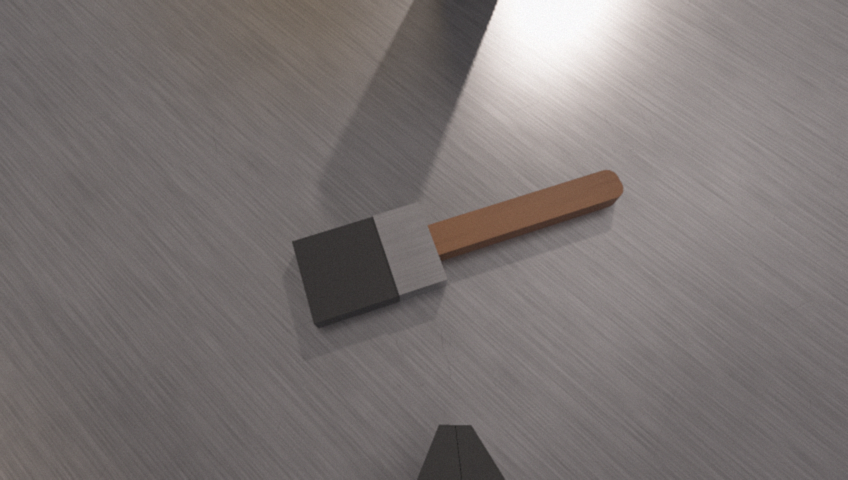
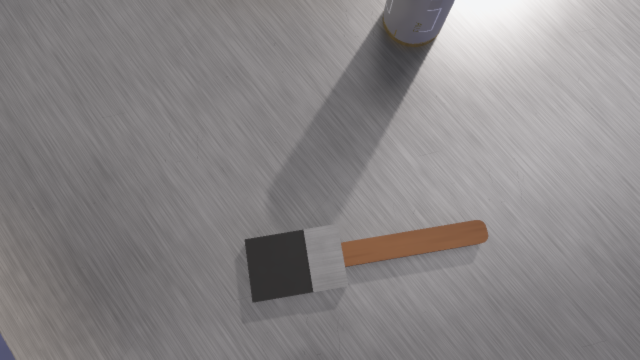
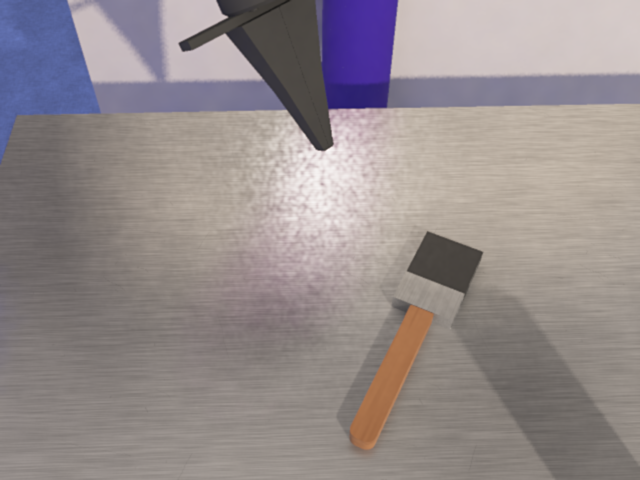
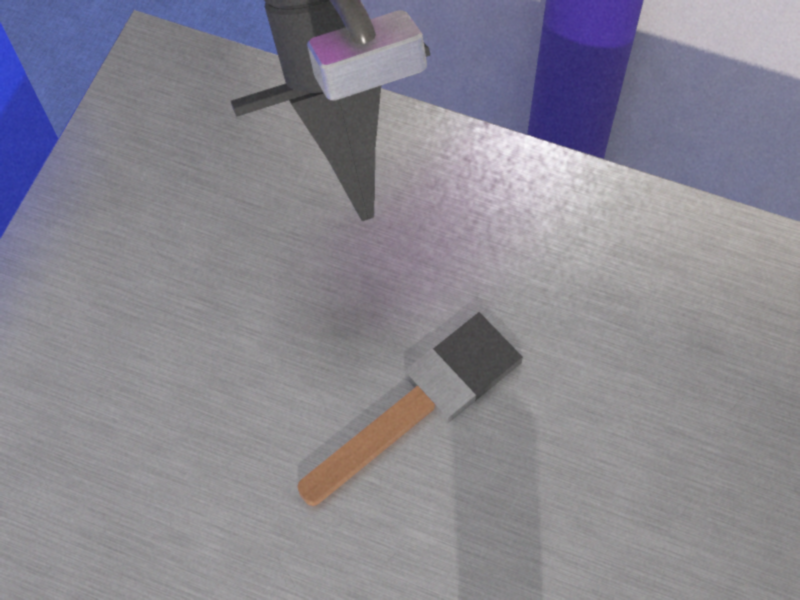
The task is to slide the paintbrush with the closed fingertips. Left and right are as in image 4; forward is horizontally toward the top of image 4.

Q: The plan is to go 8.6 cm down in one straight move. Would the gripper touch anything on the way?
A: No
